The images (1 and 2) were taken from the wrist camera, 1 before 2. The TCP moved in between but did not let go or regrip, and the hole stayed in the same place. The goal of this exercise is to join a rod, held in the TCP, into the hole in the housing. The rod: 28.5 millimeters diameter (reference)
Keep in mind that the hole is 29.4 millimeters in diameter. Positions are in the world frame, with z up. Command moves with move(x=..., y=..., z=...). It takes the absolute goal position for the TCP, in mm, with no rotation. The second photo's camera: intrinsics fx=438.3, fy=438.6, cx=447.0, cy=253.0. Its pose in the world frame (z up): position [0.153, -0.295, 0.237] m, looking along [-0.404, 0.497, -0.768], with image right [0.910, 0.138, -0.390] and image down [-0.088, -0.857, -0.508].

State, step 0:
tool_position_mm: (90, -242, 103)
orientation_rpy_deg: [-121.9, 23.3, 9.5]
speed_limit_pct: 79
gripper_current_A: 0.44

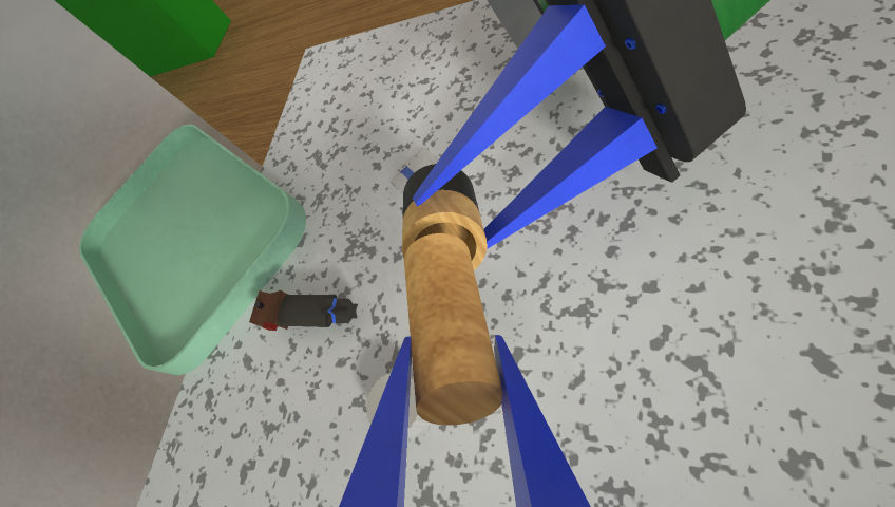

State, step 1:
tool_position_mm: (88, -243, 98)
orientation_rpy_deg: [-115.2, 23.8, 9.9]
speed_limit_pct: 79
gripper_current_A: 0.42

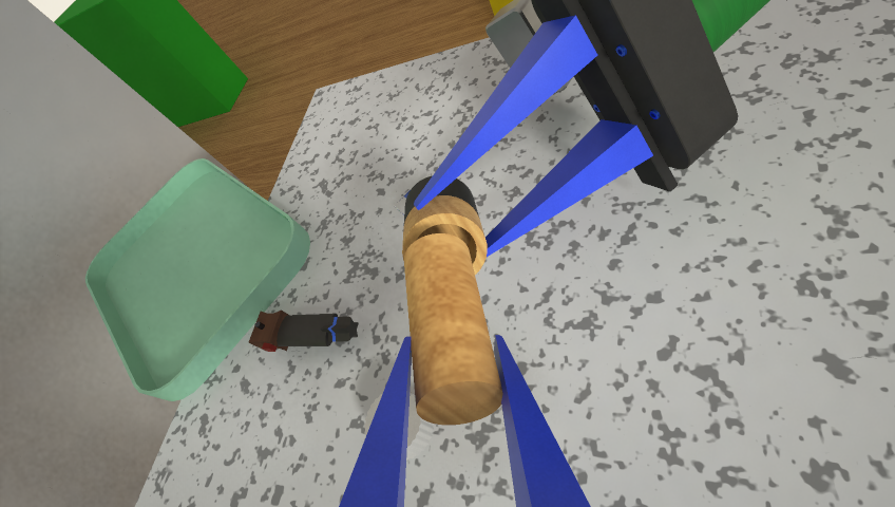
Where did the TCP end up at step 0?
(90, -242, 103)
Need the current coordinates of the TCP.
(88, -243, 98)
